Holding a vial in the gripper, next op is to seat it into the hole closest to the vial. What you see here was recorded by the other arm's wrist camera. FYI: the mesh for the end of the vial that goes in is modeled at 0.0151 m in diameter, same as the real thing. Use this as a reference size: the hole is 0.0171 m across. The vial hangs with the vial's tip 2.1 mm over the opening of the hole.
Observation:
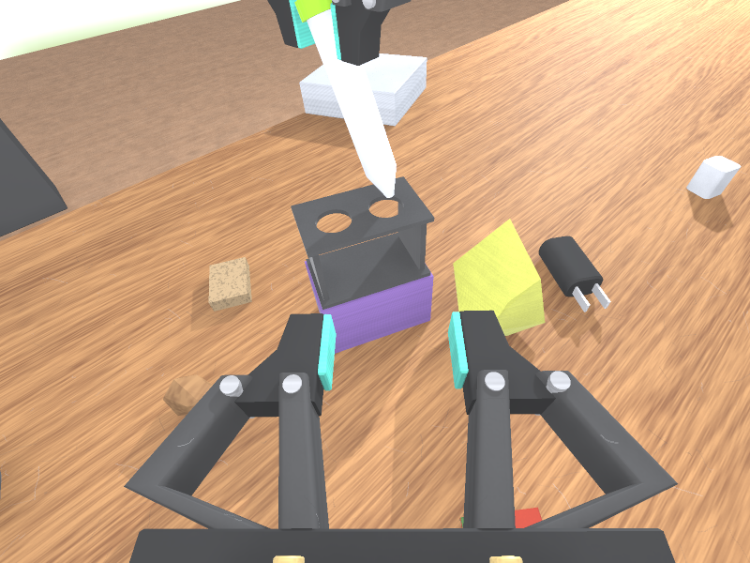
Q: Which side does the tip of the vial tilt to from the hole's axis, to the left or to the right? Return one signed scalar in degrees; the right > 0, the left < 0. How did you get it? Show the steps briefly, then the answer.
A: Tip at x=390, y=196
50 mm back along its center line: x=352, y=89
If it were straight, that would be at x=385, y=90
The difference has a component of 34.2 px to the left
At about 2.47 px/mm, that's 34.2 / 2.47 = 13.8 mm
Its rear end leans asin(13.8 / 50) = 16° that way, so its tip points to the right
Answer: 16

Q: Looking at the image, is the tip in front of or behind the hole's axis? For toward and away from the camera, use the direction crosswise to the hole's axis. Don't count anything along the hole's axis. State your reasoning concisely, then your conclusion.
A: Tip at x=390, y=196, hole at x=386, y=206
Gap along the axis ≈ 2.1 mm
Pushed straight in, it lands at x=390, y=199
Its miss has a component of 6.5 px away from the viewer
Scale that way ≈ 1.25 px/mm
Offset = 6.5 / 1.25 = 5.2 mm
Answer: Behind

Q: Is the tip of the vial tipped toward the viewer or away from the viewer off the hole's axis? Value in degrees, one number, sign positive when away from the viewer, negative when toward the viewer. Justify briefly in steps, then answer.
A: If it were straight, the vial would be seen about 54° from end-on
It's seen about 69° from end-on
Its rear end leans 69 - 54 = 15° away from the viewer, so its tip points toward the viewer
Answer: -15
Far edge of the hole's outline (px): x=385, y=195
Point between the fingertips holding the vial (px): x=329, y=50
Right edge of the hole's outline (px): x=403, y=205
